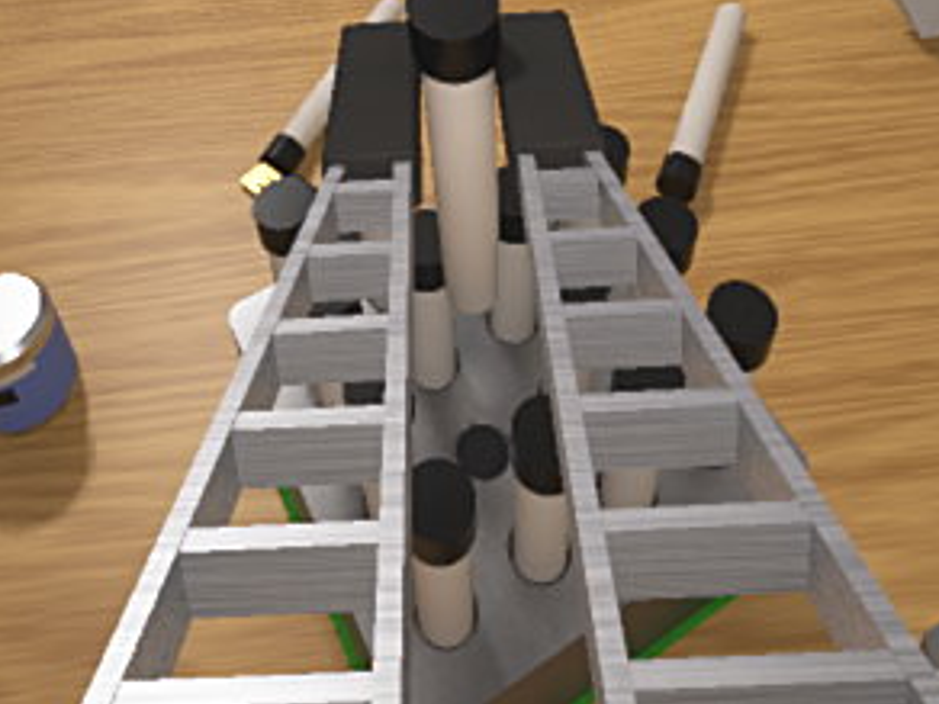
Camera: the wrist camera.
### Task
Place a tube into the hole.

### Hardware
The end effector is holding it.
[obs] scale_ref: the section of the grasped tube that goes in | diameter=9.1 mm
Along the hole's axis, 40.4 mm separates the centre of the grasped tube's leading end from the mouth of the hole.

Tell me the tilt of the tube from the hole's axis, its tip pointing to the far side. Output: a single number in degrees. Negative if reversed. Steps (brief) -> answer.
Tip at (473, 288)
50 mm back along its center line: (461, 128)
If it were straight, that would be at (469, 88)
The difference has a component of 38.0 px to the near side
At about 5.84 px/mm, that's 38.0 / 5.84 = 6.5 mm
Its back end leans asin(6.5 / 50) = 7° that way, so its tip points to the far side
=> 7

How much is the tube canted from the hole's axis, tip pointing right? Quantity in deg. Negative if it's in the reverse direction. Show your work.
Tip at (473, 288)
50 mm back along its center line: (461, 128)
If it were straight, that would be at (469, 88)
The difference has a component of 8.1 px left
At about 7.43 px/mm, that's 8.1 / 7.43 = 1.1 mm
Its back end leans asin(1.1 / 50) = 1° that way, so its tip points right
=> 1

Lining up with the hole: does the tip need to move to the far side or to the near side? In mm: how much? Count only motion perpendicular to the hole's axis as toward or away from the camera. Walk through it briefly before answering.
Tip at (473, 288), hole at (482, 449)
Gap along the axis ≈ 40.4 mm
Pushed straight in, it lands at (475, 406)
Its miss has a component of 42.9 px to the far side
Scale that way ≈ 5.53 px/mm
Offset = 42.9 / 5.53 = 7.8 mm
=> 7.8 mm to the near side

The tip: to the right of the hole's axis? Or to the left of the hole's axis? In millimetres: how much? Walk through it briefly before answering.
Tip at (473, 288), hole at (482, 449)
Gap along the axis ≈ 40.4 mm
Pushed straight in, it lands at (475, 406)
Its miss has a component of 6.6 px left
Scale that way ≈ 5.36 px/mm
Offset = 6.6 / 5.36 = 1.2 mm
=> 1.2 mm left
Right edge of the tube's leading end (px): (497, 289)
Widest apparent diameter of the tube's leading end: 49 px
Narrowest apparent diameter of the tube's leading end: 48 px
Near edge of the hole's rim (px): (482, 477)
